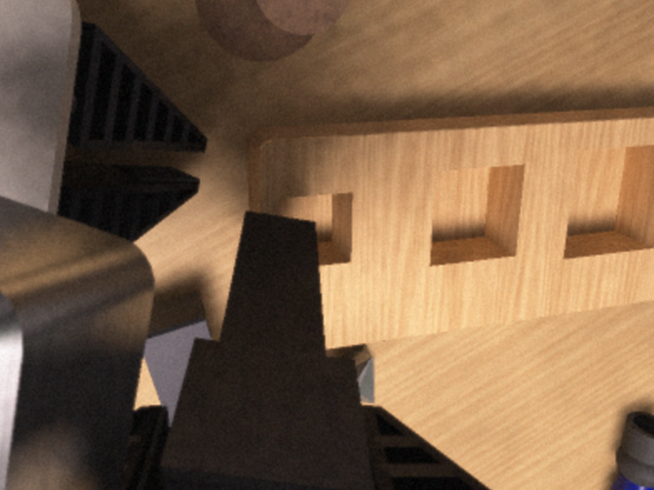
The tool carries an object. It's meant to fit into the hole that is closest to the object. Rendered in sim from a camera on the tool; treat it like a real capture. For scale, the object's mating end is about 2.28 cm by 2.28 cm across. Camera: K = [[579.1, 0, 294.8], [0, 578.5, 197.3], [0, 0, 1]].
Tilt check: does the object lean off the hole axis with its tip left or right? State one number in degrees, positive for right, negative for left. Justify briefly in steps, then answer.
Tip at [275, 245]
50 mm back along its center line: [268, 336]
If it were straight, that would be at [318, 315]
The difference has a component of 48.5 px left
At about 3.92 px/mm, that's 48.5 / 3.92 = 12.4 mm
Its back end leans asin(12.4 / 50) = 14° that way, so its tip points right
Final answer: 14
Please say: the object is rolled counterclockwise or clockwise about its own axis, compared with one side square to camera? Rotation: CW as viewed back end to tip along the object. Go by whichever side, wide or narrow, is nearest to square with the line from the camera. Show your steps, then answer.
Across its tip, its midline runs from [244, 241] to [306, 250]
Square to the camera, that would run from [244, 243] to [306, 247]
So it's rolled about 5° clockwise
Final answer: Clockwise
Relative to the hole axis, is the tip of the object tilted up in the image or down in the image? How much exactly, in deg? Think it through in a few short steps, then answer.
Tip at [275, 245]
50 mm back along its center line: [268, 336]
If it were straight, that would be at [318, 315]
The difference has a component of 18.2 px down in the image
At about 3.61 px/mm, that's 18.2 / 3.61 = 5.0 mm
Its back end leans asin(5.0 / 50) = 6° that way, so its tip points up in the image
Final answer: 6 deg up
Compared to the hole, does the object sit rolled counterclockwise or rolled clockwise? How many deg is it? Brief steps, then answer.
Across its tip, its midline runs from [244, 241] to [306, 250]
Matched to the hole, that would run from [244, 245] to [306, 245]
So it's rolled about 10° clockwise
Final answer: 10 deg clockwise
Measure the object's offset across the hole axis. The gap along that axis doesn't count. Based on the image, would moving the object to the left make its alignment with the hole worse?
Yes
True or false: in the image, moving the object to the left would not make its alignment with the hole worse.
False
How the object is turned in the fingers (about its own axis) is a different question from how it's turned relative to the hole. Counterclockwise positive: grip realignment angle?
+10°
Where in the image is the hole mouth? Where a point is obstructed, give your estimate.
[316, 231]
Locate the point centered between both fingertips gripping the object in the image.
[262, 439]
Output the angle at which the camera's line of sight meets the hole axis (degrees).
25
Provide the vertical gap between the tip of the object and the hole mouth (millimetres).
6.4
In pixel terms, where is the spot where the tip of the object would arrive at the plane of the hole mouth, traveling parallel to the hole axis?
[271, 239]
